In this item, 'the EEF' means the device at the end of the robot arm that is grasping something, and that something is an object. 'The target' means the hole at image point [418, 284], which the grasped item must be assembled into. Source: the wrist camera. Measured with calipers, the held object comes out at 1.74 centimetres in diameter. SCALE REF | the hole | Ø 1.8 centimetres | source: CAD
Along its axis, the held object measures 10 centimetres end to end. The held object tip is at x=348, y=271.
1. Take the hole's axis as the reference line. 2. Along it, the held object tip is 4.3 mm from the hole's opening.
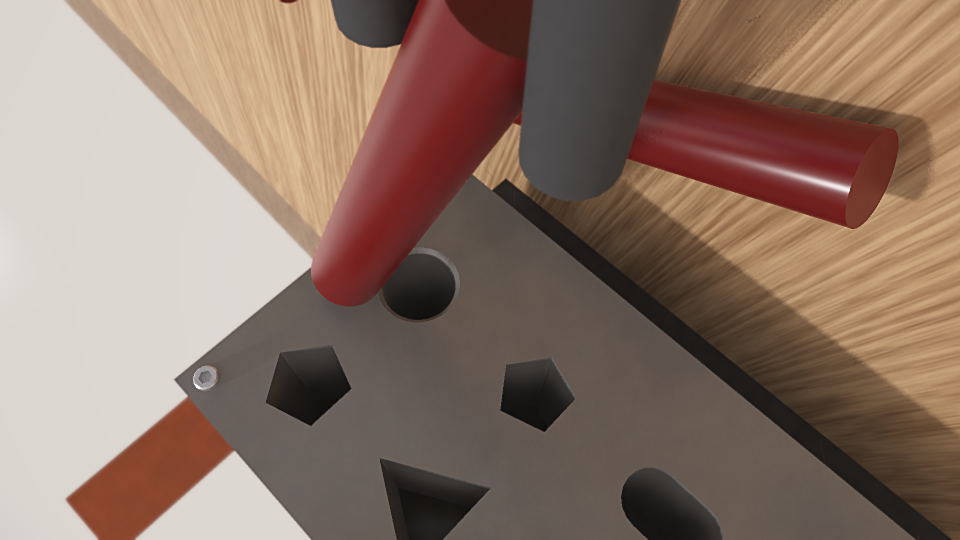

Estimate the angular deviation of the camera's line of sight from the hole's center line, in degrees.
25°

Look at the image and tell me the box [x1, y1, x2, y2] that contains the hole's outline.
[381, 251, 455, 318]

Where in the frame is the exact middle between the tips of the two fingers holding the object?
x=471, y=87

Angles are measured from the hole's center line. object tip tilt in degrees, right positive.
-17

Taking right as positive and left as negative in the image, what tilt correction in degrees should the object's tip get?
17°

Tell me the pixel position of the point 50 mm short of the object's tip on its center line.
x=399, y=184

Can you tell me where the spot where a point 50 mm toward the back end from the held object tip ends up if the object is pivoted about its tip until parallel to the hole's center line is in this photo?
x=301, y=142

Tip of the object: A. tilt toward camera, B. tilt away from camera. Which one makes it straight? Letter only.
A

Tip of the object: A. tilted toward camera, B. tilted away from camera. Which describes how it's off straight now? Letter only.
B

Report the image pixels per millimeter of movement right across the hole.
4.1

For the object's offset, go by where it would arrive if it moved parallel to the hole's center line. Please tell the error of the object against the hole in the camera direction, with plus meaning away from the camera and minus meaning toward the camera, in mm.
+5.9 mm

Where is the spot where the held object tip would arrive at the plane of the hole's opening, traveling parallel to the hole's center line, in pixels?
x=350, y=278

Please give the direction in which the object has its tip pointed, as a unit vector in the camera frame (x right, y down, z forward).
[-0.35, 0.30, 0.89]

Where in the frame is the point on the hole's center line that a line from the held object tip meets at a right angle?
x=417, y=276

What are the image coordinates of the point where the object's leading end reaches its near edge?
x=354, y=306
